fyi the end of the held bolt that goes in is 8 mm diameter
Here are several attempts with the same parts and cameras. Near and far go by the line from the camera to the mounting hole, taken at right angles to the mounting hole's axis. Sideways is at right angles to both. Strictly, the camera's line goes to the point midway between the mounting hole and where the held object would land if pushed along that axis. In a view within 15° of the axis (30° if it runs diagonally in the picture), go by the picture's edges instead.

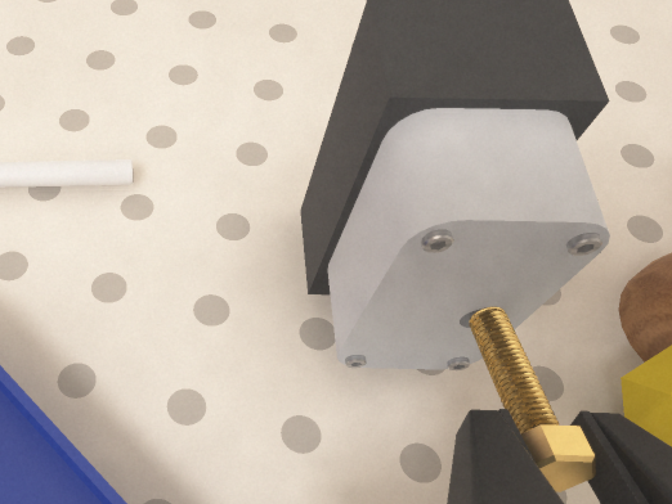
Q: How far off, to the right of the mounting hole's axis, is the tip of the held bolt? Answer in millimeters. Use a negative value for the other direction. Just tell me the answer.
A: +1.0
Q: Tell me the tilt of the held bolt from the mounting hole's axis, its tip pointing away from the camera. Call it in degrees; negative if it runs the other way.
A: +14
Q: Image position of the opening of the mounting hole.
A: (481, 318)
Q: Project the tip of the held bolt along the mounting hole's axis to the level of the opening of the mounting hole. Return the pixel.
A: (485, 313)
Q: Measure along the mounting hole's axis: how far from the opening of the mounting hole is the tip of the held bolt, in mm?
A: 1.1 mm

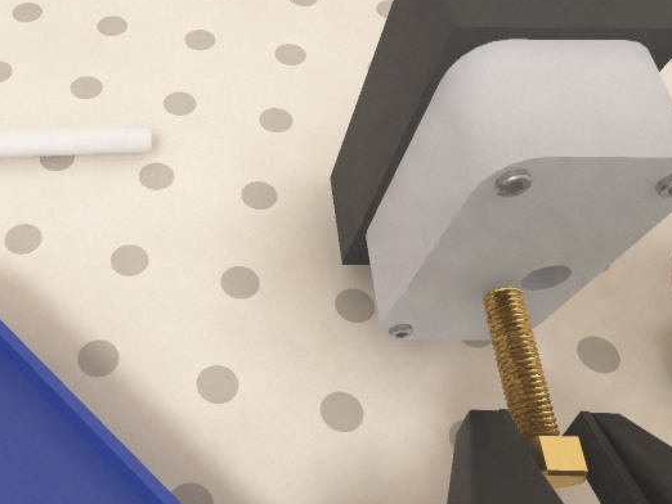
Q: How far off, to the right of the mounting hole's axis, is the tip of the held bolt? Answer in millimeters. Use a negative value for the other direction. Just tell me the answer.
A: -8.6
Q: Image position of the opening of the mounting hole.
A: (545, 278)
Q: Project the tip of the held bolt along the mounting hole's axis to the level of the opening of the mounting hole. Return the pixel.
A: (499, 287)
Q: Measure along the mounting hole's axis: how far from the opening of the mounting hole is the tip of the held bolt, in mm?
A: 2.1 mm

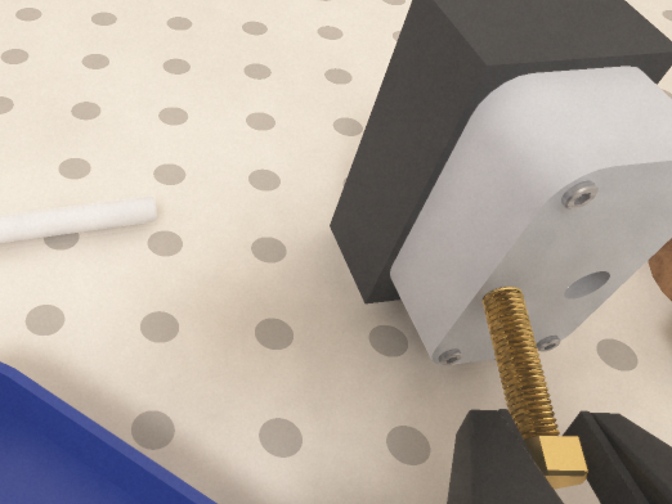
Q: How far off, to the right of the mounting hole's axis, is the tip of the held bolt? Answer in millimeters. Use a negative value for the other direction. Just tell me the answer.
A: -14.5
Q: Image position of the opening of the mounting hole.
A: (586, 285)
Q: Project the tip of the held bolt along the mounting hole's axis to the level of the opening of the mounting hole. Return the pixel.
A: (499, 291)
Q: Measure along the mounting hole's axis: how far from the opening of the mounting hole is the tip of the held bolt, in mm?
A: 1.0 mm

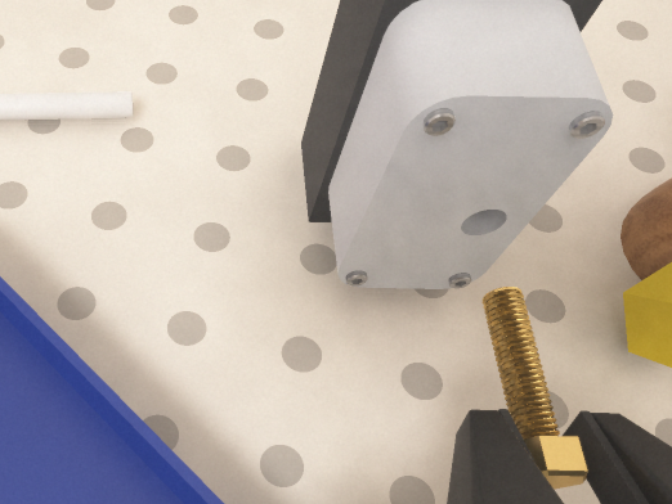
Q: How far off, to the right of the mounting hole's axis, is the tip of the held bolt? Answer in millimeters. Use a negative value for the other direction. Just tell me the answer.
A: 0.0
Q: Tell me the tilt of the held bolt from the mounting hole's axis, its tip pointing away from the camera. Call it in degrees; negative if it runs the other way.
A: 0
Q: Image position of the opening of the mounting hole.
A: (483, 222)
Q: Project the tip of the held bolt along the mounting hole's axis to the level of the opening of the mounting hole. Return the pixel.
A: (483, 222)
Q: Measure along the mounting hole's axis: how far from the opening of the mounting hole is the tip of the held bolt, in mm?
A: 19.8 mm

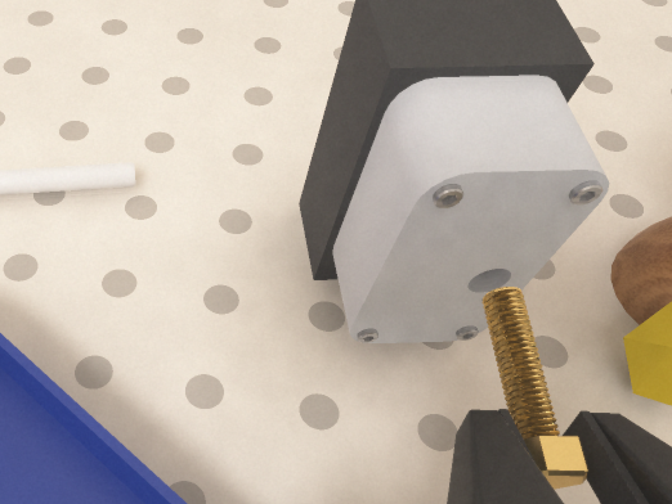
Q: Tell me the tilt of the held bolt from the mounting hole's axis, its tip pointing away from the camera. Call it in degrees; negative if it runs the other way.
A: -1
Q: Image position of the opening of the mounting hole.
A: (489, 280)
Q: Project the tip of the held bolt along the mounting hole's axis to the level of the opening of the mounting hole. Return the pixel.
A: (486, 255)
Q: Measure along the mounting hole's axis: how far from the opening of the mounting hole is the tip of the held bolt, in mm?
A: 11.2 mm

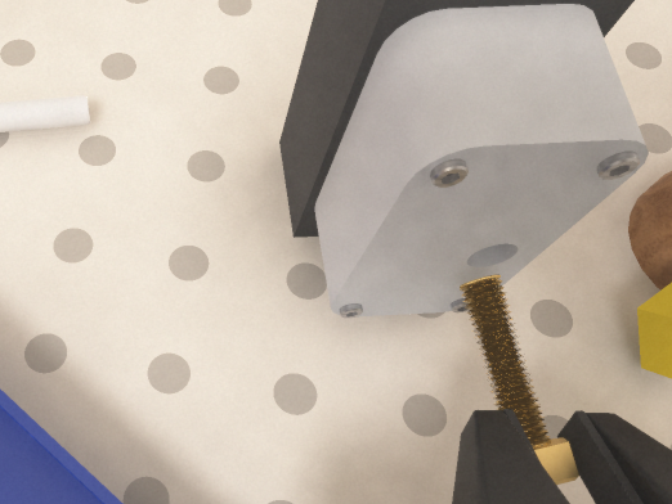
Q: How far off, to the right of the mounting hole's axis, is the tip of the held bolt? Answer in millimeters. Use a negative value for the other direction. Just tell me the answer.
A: -3.3
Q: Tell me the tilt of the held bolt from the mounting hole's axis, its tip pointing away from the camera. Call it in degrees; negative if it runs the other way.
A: -16
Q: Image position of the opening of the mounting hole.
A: (492, 255)
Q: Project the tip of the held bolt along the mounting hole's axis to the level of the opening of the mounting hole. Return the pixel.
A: (472, 254)
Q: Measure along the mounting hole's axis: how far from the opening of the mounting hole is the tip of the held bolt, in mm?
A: 6.0 mm

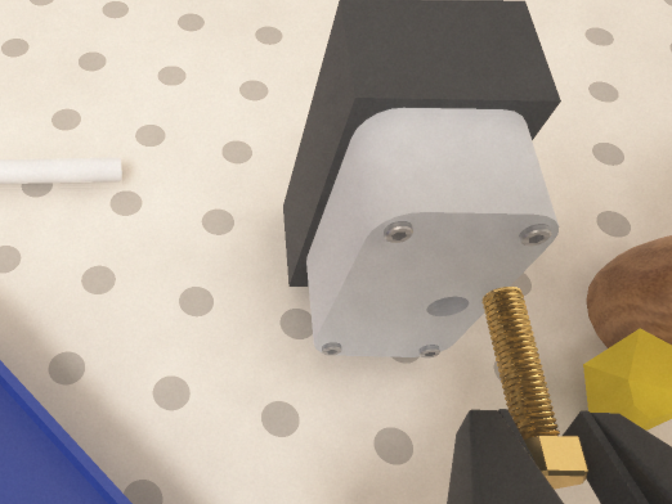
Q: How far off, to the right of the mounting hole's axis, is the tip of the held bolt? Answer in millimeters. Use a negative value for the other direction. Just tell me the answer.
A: +11.3
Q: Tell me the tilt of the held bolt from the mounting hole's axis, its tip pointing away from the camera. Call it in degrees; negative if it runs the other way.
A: 0
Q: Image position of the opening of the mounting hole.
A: (447, 306)
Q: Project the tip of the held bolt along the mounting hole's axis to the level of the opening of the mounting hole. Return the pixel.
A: (495, 270)
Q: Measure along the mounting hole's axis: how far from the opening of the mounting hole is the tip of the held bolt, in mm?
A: 6.4 mm

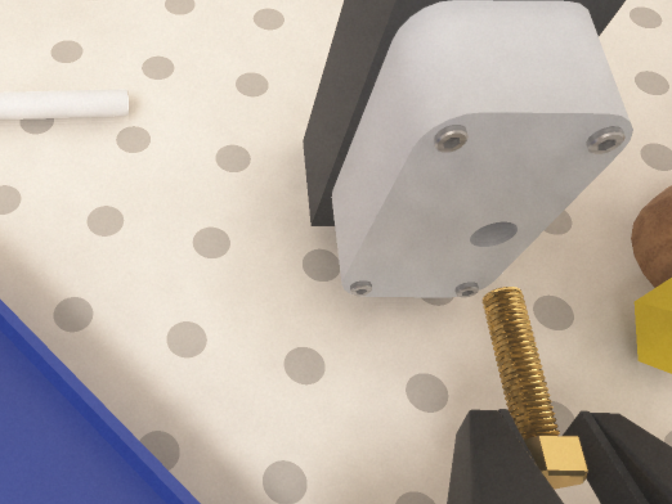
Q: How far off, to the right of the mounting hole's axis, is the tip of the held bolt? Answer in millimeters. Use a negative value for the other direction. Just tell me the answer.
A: -1.1
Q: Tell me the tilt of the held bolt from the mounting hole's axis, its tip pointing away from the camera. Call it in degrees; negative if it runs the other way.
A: +2
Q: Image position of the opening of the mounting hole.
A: (493, 234)
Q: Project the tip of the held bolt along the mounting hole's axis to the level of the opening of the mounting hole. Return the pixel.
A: (488, 240)
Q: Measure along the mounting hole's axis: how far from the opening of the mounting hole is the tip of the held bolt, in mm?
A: 14.4 mm
